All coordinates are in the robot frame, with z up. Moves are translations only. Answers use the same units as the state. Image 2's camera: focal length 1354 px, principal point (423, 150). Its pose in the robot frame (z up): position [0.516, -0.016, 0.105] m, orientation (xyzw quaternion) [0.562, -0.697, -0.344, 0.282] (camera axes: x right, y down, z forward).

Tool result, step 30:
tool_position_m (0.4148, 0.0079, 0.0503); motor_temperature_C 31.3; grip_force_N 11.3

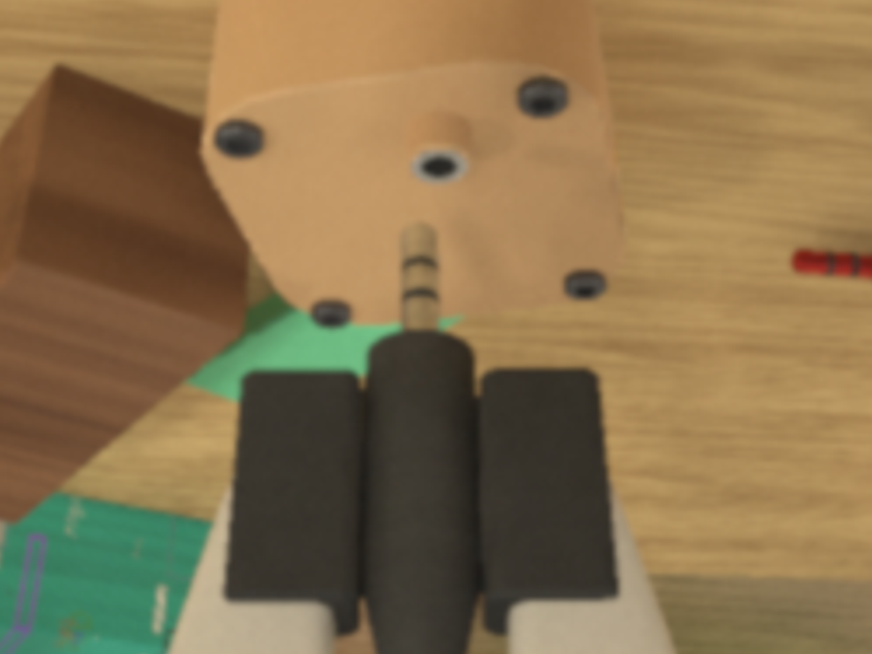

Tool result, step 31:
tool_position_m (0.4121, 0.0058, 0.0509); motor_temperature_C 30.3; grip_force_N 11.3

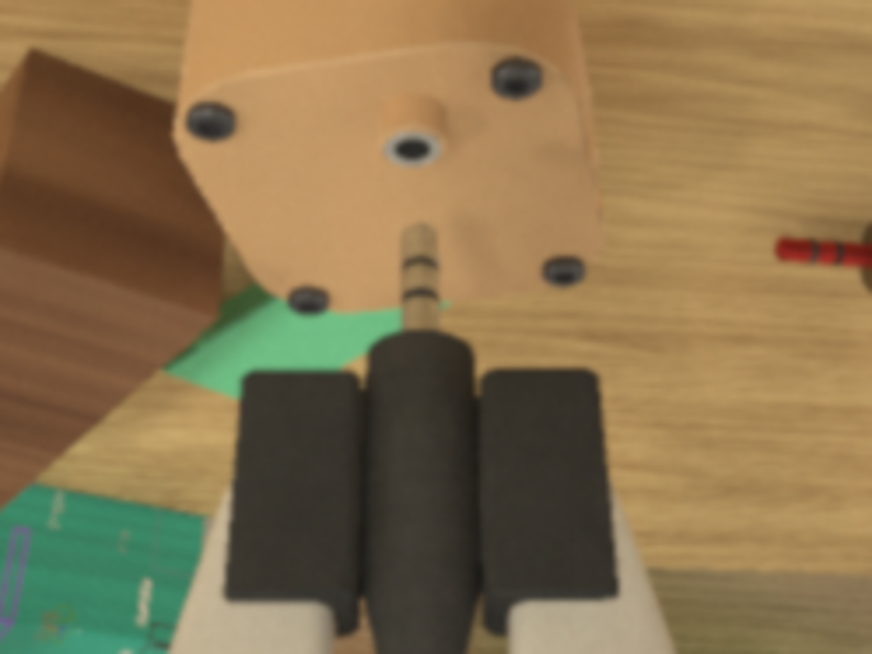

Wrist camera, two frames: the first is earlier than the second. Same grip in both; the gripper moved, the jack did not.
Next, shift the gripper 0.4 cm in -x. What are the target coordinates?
(0.4081, 0.0058, 0.0509)
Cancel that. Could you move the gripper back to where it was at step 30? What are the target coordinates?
(0.4148, 0.0079, 0.0503)
